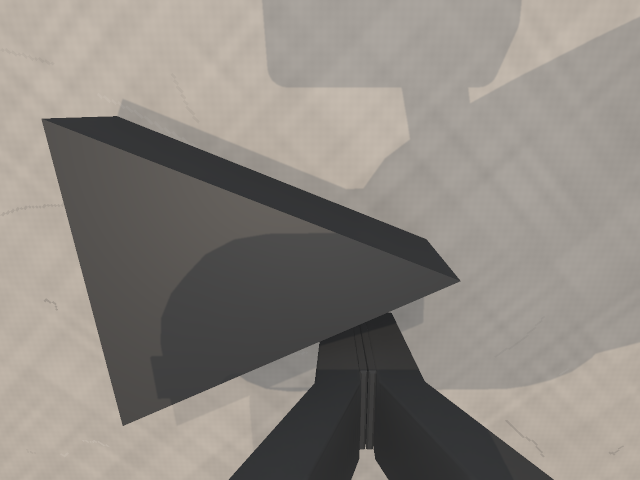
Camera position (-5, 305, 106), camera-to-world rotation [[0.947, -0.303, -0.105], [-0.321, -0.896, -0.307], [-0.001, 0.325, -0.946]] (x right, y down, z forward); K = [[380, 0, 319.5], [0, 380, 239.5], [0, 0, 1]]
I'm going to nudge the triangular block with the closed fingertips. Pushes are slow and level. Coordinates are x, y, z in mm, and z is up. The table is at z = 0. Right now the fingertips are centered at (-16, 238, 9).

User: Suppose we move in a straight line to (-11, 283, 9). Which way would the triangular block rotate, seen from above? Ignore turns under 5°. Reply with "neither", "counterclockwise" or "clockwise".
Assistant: counterclockwise
